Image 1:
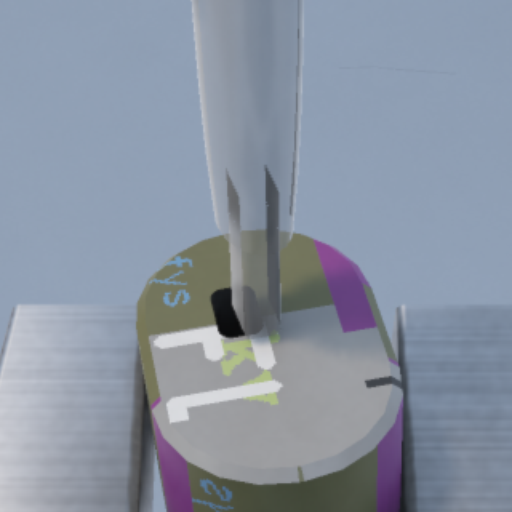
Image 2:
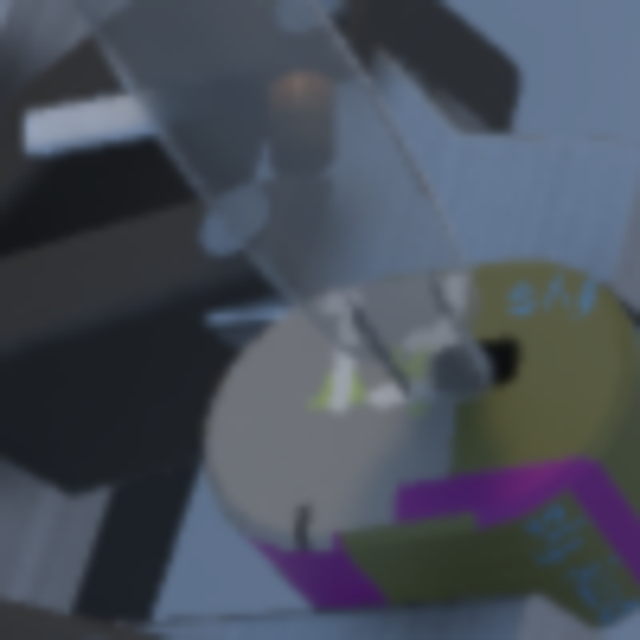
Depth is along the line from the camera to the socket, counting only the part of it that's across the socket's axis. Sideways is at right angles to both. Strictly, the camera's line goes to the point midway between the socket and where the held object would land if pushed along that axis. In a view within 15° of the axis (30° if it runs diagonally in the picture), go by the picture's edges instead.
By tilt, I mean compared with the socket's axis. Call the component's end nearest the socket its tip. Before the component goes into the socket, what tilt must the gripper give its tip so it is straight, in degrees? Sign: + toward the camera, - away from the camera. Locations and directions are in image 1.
-4°
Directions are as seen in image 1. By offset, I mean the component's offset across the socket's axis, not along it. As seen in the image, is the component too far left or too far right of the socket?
Too far right
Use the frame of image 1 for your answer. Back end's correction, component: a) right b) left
b
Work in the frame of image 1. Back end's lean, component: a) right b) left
a
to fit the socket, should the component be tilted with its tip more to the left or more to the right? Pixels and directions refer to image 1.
right
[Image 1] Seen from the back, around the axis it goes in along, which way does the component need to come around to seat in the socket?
Clockwise
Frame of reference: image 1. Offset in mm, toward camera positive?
1.1 mm
